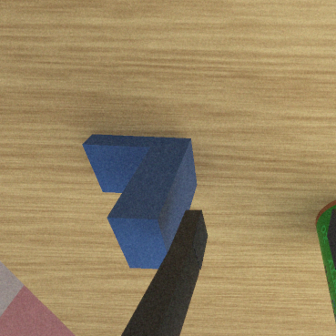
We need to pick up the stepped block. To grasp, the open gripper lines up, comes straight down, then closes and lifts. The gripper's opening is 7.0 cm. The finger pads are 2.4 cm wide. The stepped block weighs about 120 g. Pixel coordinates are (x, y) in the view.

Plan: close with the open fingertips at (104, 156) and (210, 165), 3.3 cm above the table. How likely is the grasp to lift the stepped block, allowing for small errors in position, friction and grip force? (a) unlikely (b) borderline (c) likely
c
